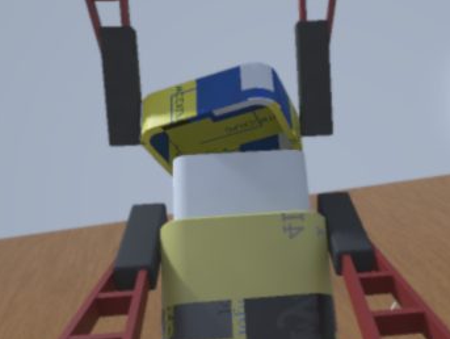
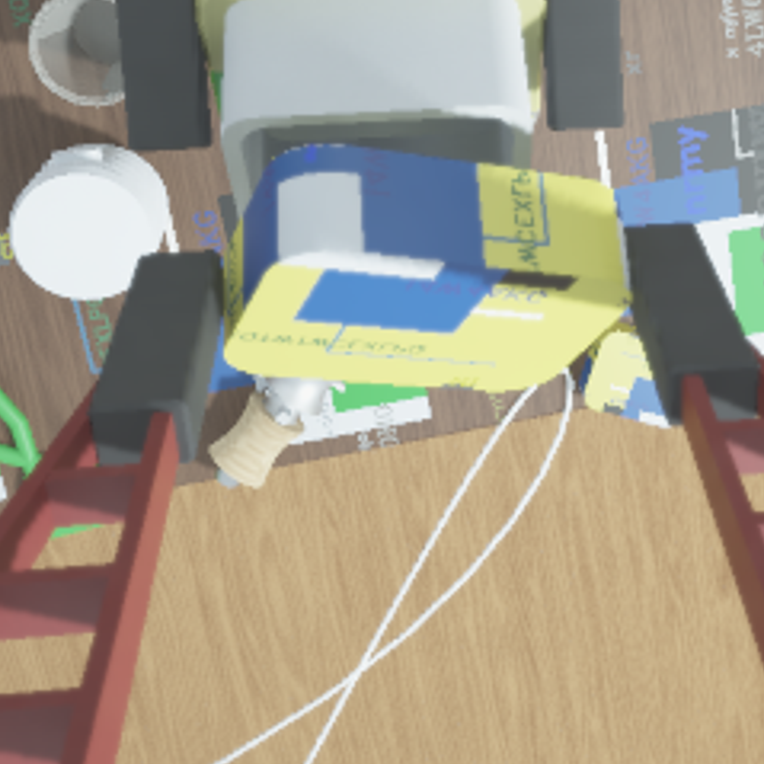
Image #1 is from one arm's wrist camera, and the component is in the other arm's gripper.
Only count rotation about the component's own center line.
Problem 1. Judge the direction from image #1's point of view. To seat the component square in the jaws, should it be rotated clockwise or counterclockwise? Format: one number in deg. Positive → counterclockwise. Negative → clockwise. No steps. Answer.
-20.7
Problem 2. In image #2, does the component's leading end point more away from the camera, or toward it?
Away
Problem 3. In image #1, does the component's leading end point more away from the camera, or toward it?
Toward
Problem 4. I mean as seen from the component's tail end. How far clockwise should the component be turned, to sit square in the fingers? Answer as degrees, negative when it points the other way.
-20.7
